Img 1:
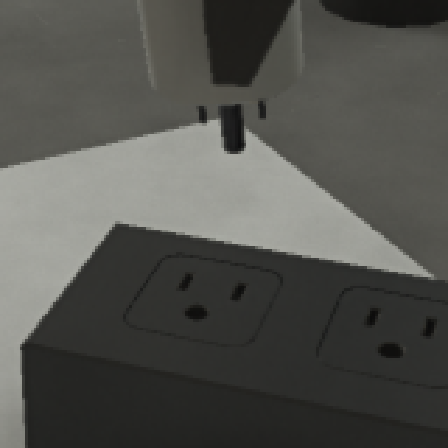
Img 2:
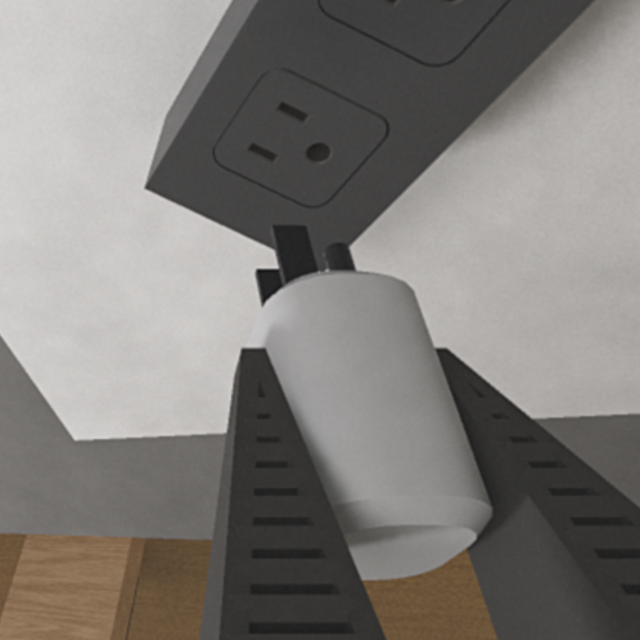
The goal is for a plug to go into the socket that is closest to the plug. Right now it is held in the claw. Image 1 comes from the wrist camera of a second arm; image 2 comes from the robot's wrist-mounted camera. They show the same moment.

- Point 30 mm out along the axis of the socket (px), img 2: [289, 223]
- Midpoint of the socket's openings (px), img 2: [296, 142]
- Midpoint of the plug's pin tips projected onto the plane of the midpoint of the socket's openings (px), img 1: [230, 303]
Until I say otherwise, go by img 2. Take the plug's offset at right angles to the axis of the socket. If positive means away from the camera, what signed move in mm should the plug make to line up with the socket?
+5.2 mm
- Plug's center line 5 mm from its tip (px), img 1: [231, 111]
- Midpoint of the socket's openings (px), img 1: [204, 298]
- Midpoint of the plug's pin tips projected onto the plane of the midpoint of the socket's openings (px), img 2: [313, 123]
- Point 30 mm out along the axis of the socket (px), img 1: [205, 180]
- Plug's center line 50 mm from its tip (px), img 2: [371, 497]
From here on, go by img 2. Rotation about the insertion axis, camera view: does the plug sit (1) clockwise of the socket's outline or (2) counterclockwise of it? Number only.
2
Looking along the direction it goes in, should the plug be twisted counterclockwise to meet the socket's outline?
No.
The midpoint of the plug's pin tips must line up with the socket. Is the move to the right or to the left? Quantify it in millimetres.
Left, 3.4 mm
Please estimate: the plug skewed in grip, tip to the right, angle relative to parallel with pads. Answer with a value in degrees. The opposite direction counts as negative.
0
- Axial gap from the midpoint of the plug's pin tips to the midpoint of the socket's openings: 43.6 mm
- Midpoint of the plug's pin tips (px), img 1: [233, 129]
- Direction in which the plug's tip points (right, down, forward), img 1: [0.10, 0.78, 0.62]
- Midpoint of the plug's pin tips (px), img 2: [305, 248]
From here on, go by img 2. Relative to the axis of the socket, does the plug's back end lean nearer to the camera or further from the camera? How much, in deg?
Further, 9 deg
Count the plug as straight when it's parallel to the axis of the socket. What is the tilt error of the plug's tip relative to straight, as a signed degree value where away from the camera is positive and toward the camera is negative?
-9°
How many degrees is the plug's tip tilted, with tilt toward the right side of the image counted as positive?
-14°
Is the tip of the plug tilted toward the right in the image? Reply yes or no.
no
